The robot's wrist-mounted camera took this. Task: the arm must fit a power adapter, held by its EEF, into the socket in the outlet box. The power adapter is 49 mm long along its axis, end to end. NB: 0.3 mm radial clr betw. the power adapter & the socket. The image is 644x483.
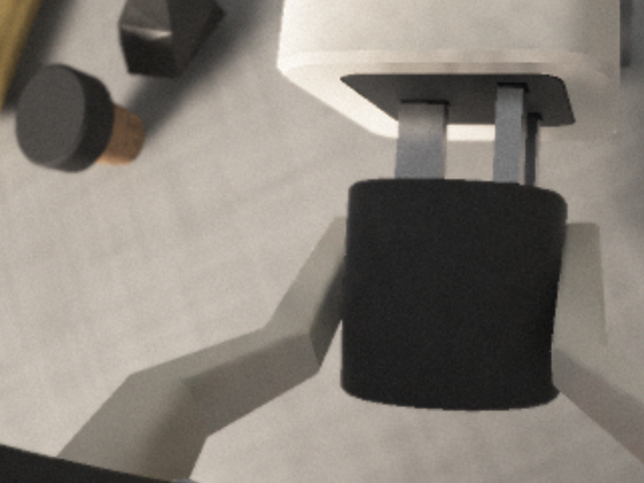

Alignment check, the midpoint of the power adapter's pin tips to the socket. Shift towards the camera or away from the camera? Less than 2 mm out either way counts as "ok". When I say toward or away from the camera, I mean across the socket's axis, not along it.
ok

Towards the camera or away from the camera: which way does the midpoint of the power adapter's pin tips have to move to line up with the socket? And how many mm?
Away, 0.1 mm

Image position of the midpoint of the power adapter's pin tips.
[466, 104]

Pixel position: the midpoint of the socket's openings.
[468, 103]

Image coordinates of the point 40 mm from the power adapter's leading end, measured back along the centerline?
[456, 339]

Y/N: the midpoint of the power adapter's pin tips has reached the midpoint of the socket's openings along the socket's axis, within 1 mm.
Yes

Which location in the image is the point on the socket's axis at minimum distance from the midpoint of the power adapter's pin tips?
[468, 104]
